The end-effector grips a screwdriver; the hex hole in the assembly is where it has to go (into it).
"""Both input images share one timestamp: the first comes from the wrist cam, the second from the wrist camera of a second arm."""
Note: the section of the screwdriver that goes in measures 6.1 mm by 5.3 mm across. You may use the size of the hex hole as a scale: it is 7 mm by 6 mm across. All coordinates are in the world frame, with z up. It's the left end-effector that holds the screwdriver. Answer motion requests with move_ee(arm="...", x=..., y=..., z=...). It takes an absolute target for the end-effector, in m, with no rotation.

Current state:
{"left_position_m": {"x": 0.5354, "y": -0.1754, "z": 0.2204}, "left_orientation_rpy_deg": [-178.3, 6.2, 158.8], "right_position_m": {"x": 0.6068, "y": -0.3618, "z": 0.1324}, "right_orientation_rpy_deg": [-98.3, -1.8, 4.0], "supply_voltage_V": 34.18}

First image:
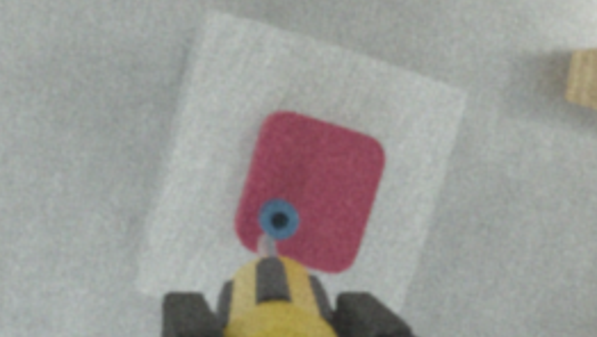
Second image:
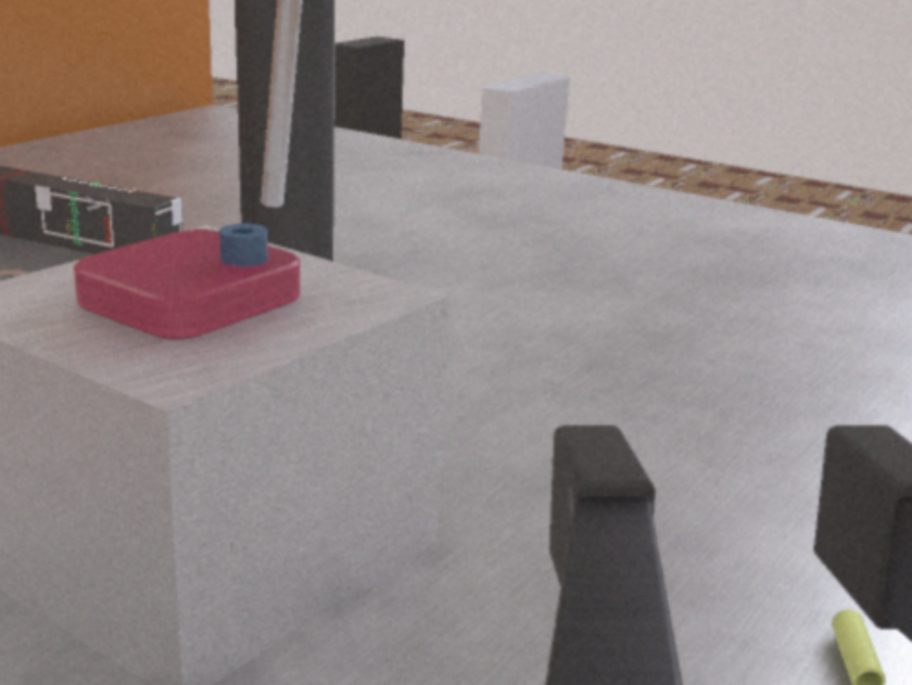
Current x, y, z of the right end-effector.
{"x": 0.6068, "y": -0.3618, "z": 0.1324}
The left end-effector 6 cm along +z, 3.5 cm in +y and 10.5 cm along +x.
move_ee(arm="left", x=0.6404, y=-0.1404, z=0.2804)
